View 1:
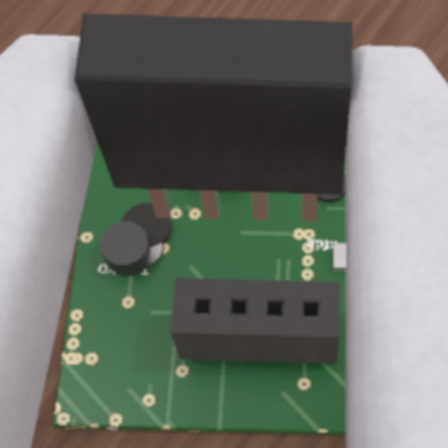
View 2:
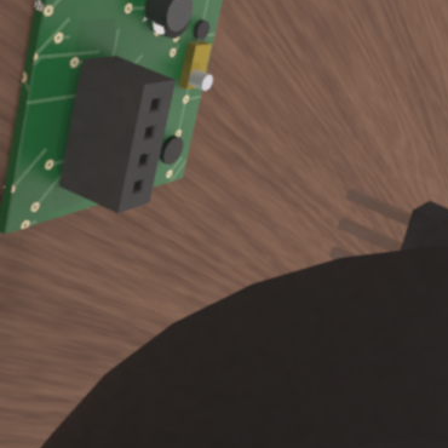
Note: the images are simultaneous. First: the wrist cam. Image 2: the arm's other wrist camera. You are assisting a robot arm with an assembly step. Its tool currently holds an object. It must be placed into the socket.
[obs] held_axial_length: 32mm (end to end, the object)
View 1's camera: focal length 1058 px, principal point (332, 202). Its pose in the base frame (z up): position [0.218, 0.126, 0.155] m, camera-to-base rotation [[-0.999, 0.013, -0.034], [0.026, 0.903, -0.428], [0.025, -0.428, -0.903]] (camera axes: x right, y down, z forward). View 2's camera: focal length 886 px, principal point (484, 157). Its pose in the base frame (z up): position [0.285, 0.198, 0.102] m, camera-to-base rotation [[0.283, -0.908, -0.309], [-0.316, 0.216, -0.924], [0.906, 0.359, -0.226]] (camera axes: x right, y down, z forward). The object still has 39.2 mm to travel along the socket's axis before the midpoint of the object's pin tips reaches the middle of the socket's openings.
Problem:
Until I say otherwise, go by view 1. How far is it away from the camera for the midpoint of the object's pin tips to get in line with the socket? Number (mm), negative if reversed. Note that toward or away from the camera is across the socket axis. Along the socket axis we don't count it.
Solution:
3.5
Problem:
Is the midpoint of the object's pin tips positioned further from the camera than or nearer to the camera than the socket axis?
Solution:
nearer
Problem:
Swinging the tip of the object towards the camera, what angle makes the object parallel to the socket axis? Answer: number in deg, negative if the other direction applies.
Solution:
1.1
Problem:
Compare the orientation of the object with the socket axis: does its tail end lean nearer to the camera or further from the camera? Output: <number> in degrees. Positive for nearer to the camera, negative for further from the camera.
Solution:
1.1
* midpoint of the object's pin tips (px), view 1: (236, 212)
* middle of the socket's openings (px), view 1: (256, 307)
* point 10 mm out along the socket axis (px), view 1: (253, 281)
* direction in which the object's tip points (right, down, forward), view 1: [-0.03, 0.41, 0.91]
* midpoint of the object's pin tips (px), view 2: (336, 237)
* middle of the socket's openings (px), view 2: (147, 146)
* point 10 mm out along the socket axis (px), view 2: (195, 167)
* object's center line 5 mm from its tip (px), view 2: (364, 249)
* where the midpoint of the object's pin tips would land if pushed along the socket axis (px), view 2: (133, 148)
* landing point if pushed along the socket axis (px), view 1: (252, 331)
